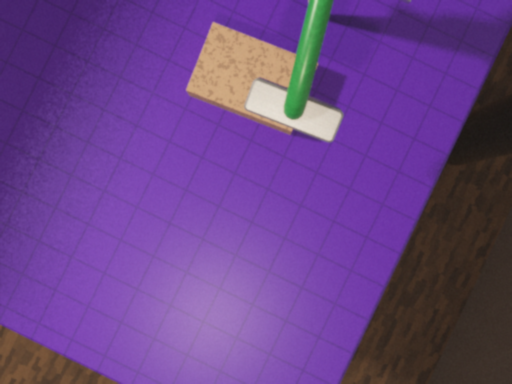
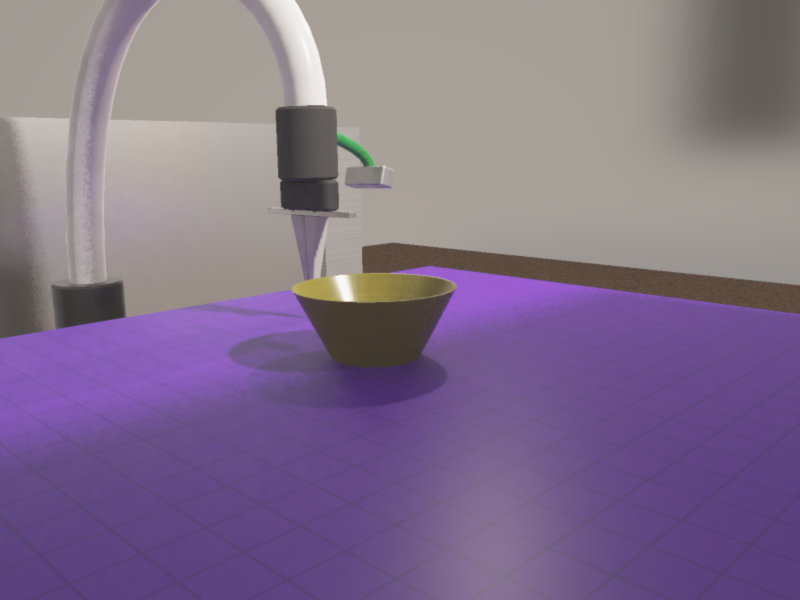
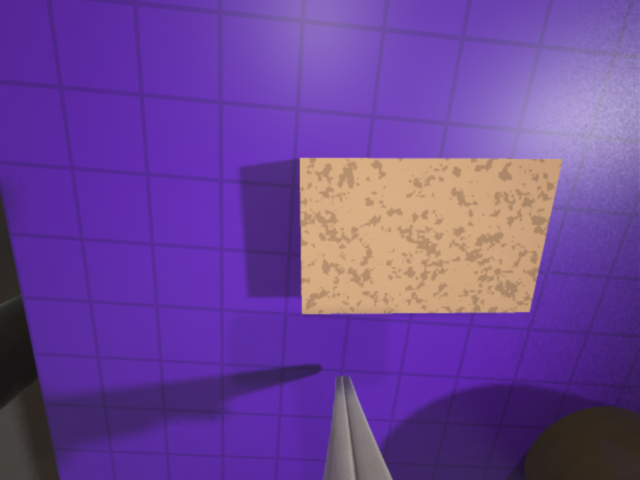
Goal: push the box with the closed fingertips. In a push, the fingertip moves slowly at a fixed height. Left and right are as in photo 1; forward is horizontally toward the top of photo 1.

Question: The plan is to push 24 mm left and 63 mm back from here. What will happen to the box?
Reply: It slides, and turns clockwise by about 20° (seen from above).
